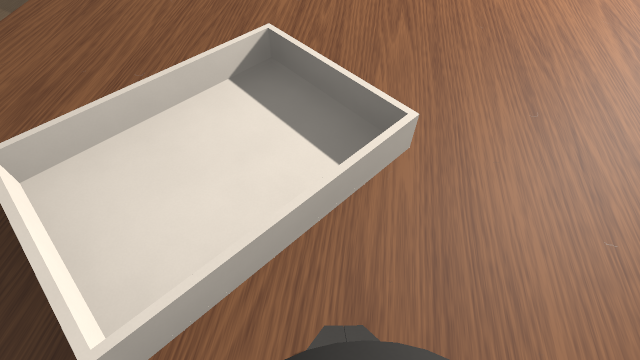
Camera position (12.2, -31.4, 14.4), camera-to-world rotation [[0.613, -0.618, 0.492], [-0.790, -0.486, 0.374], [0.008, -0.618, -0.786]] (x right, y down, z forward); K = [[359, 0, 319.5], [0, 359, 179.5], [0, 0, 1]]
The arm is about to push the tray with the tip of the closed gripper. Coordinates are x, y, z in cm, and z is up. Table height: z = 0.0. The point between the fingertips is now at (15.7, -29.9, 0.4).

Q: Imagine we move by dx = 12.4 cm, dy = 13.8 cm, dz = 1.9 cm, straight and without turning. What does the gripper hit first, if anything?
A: The tray
